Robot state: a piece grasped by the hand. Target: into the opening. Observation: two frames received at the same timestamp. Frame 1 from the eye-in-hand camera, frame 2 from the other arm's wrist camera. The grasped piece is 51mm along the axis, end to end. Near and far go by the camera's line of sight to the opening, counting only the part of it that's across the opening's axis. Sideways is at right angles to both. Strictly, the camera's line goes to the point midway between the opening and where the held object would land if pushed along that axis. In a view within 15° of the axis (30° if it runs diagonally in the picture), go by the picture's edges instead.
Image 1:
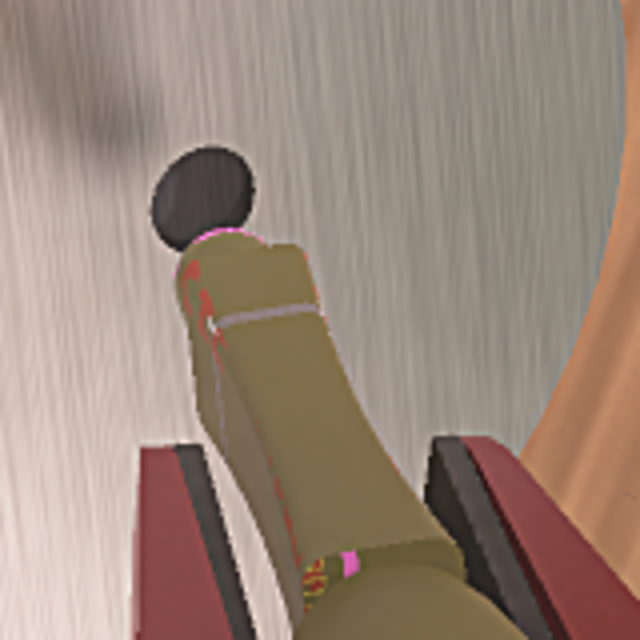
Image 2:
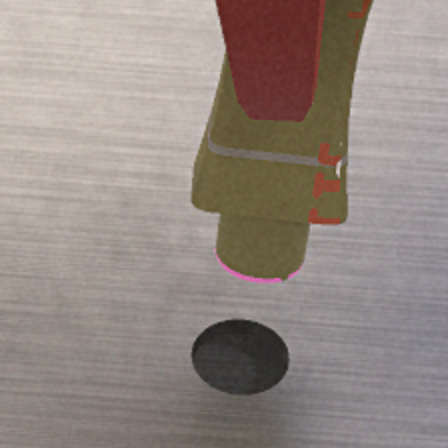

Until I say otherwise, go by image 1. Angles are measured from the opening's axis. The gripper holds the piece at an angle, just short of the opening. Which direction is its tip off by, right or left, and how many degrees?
Right, 9 degrees
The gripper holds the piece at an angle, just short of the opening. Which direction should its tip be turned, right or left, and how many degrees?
Left, 9 degrees
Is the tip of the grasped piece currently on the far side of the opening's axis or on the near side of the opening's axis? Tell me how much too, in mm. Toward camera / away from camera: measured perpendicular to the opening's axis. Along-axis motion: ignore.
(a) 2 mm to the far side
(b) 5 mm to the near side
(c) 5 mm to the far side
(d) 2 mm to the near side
d
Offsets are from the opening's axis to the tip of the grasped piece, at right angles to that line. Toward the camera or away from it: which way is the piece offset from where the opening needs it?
Toward
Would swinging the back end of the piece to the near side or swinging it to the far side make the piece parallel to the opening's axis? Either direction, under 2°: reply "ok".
far side
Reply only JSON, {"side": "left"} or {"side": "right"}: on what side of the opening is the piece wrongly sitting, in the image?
{"side": "left"}
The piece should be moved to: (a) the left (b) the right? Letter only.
b
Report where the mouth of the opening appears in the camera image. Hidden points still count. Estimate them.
(203, 200)
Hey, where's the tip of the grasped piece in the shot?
(226, 277)
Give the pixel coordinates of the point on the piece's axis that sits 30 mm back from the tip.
(366, 601)
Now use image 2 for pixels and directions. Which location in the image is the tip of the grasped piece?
(259, 257)
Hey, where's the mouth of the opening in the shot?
(240, 356)
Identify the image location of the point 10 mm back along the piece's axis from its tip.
(274, 160)
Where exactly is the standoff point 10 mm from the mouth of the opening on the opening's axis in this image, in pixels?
(248, 283)
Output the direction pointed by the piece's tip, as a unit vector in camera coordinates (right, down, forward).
[-0.08, 0.75, 0.66]
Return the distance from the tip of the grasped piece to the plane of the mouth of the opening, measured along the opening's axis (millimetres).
10 mm
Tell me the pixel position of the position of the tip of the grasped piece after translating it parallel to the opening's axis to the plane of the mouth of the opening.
(250, 331)
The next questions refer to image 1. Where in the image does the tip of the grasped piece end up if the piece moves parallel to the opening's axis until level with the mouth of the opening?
(166, 201)
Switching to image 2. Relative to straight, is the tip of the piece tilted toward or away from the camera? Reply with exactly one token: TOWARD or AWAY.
TOWARD
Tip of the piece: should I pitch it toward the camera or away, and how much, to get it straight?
Away, 12°
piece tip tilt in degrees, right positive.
-2
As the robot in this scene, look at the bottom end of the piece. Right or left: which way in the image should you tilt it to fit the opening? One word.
right
